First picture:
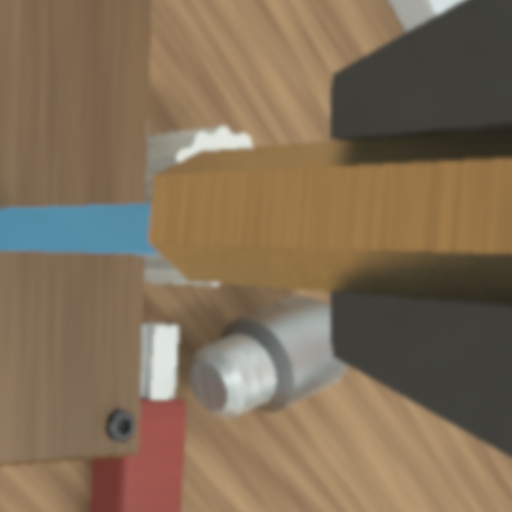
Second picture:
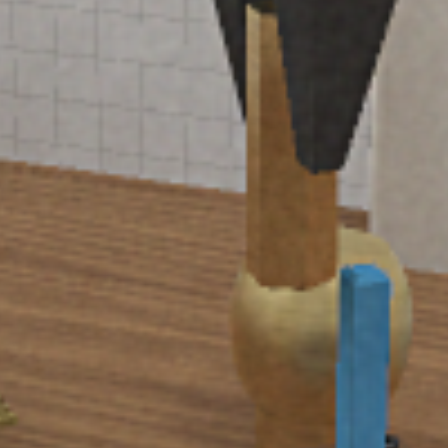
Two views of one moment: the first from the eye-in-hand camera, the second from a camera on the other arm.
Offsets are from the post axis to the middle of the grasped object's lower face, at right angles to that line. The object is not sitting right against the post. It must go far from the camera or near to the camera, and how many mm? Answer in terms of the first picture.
Far from the camera, by 12 mm.
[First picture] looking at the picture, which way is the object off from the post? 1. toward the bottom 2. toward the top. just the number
2
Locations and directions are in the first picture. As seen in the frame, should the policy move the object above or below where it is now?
Below
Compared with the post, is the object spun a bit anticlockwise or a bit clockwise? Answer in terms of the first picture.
clockwise
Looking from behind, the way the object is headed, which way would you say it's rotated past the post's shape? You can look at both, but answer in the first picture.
Clockwise.
